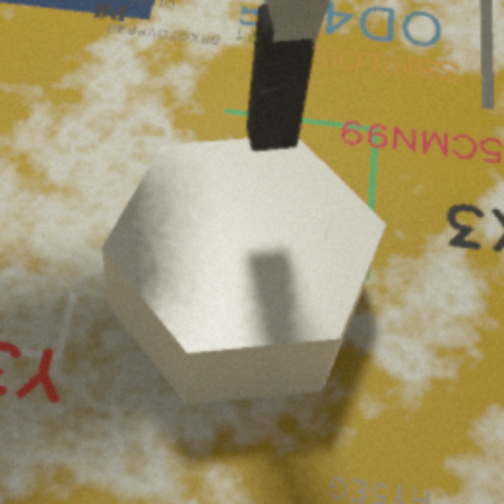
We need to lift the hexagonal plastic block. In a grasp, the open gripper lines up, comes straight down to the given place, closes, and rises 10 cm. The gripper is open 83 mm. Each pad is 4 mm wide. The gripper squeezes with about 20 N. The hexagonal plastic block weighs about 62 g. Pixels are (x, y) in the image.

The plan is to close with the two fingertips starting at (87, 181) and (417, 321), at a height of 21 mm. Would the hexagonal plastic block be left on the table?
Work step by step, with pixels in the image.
Way in: clear.
The fingers overlap it by 5 mm from their tips.
Width at the pads: 55 mm
Once gripped, the pads press on it head-on.
Weight: about 62 g
Center of mass: (241, 267), 1 mm horizontally from the middle of where it's gripped
The pads can hold that.
Answer: No.
